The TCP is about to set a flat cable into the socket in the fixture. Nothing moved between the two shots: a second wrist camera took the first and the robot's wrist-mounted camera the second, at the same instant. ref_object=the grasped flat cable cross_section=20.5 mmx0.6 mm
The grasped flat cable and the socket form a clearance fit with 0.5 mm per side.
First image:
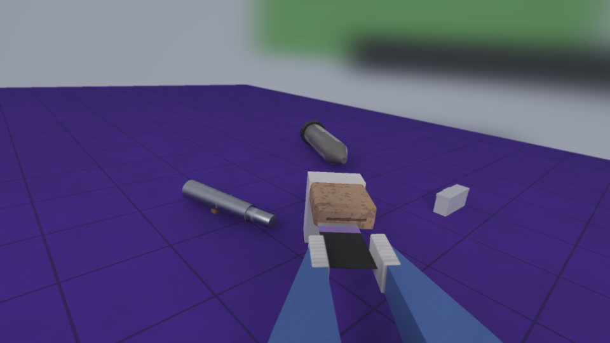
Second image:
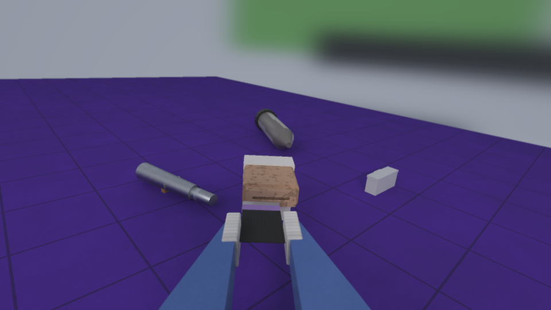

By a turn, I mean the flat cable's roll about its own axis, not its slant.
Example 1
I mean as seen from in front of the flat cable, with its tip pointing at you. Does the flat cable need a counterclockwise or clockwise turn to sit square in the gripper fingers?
clockwise
